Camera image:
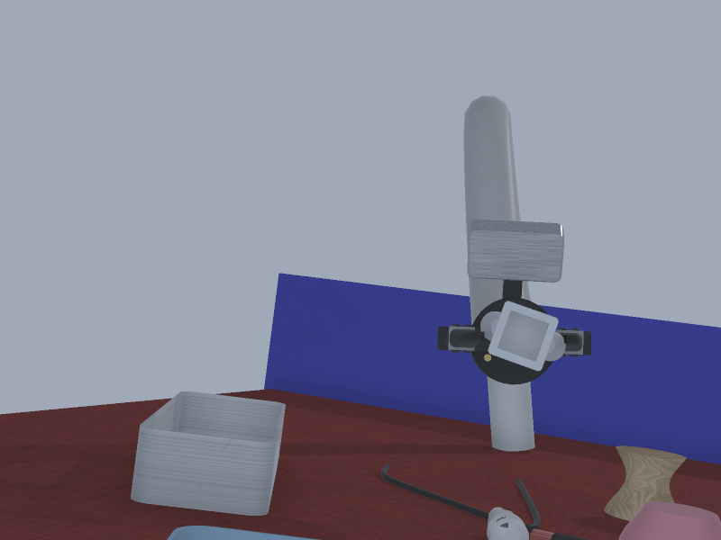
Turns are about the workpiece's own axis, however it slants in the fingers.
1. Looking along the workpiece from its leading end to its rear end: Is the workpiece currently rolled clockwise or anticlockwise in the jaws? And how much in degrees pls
Clockwise, 18°
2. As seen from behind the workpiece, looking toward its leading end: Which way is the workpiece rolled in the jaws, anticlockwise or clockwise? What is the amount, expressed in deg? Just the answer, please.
Anticlockwise, 18°
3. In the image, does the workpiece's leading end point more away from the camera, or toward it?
Toward
